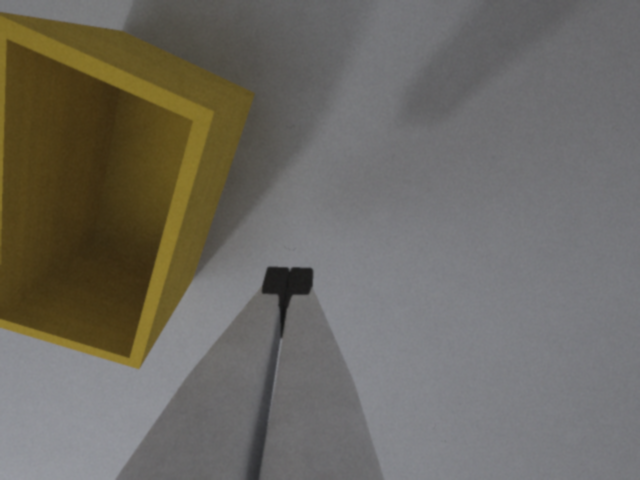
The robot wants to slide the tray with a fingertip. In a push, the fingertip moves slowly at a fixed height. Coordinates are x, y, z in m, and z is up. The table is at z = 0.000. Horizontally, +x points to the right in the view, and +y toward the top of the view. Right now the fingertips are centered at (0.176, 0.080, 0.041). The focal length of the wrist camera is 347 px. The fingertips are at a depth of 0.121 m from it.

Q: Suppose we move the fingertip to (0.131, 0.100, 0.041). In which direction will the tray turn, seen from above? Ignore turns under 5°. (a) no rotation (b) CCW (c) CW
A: a
